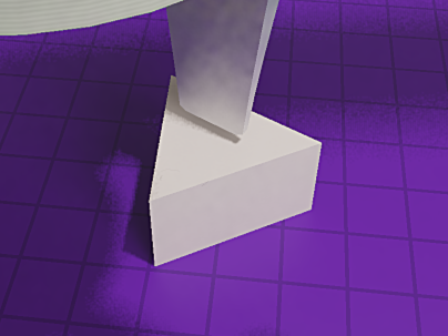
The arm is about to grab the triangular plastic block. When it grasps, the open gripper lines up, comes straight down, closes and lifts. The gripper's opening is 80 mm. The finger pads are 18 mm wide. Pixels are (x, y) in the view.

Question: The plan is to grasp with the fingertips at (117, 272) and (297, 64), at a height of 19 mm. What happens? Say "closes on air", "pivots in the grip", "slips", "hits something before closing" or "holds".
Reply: holds
